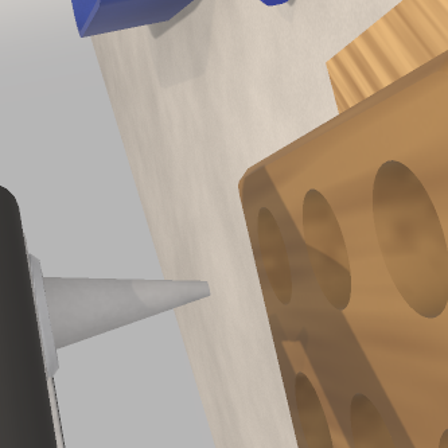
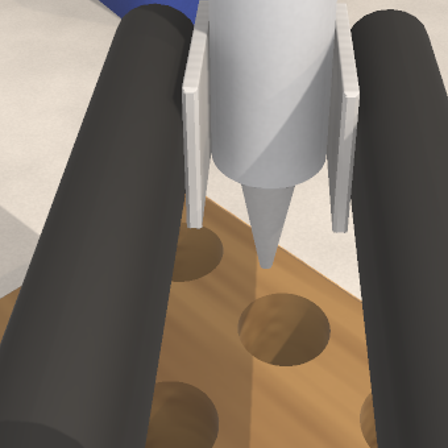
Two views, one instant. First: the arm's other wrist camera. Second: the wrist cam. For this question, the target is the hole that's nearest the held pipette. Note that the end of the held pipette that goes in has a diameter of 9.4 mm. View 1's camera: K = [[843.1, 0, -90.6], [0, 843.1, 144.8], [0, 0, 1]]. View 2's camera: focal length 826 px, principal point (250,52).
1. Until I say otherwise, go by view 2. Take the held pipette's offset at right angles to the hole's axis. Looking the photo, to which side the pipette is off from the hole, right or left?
Left

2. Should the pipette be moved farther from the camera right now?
Yes

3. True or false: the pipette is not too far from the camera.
True
